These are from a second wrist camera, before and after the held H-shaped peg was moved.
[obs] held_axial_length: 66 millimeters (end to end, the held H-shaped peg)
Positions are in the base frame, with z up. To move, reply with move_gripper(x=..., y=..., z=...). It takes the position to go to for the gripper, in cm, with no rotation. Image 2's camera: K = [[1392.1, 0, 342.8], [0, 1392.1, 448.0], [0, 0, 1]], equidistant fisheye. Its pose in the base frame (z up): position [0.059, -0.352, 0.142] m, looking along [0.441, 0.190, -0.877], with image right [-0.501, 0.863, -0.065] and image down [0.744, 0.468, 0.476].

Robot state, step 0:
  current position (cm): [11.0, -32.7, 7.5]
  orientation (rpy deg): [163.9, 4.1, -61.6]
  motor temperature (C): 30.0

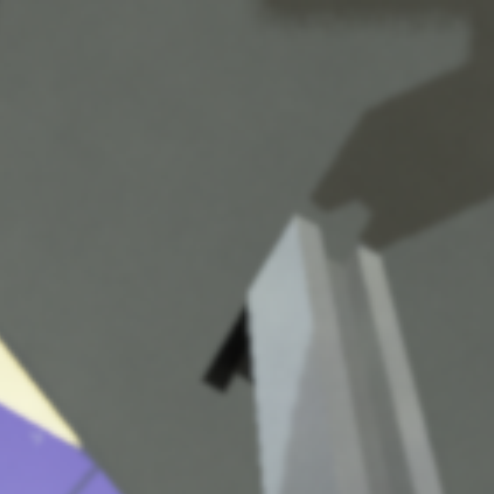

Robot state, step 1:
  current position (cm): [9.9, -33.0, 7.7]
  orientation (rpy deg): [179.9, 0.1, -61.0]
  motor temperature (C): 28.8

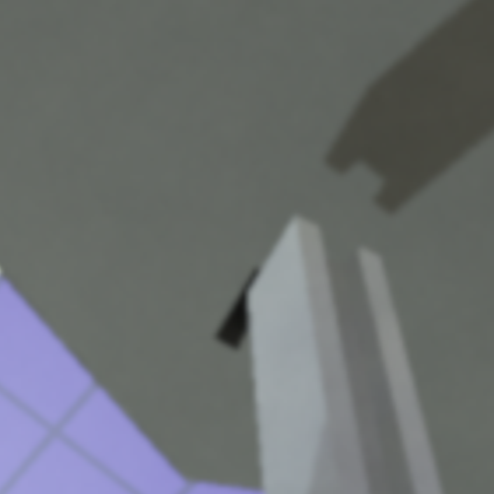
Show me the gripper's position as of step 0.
[11.0, -32.7, 7.5]

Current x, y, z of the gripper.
[9.9, -33.0, 7.7]
